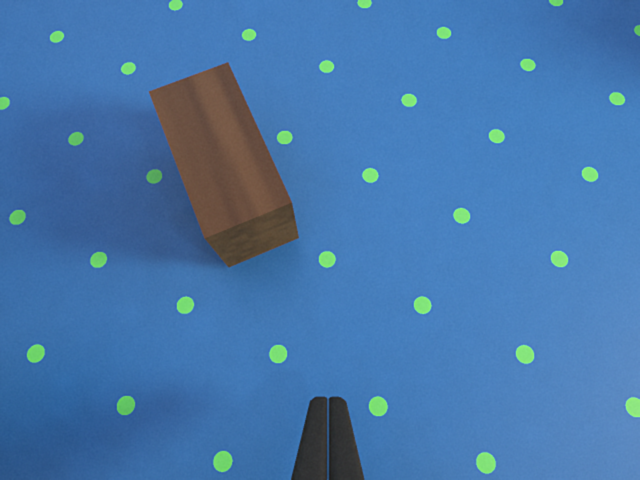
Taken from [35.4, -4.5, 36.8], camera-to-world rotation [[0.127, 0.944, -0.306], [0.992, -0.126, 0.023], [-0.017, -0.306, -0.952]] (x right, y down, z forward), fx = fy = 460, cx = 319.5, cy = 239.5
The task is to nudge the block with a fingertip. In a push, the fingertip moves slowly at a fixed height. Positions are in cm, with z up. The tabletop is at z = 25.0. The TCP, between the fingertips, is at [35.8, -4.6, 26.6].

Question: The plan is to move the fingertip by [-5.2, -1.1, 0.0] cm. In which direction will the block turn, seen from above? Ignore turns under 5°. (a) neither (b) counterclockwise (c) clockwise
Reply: b
